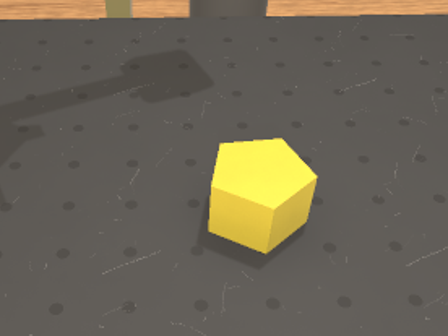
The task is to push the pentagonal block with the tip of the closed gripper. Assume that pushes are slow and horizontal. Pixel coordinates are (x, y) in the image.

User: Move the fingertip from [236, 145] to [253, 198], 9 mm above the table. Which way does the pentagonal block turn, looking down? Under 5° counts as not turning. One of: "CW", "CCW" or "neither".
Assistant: neither
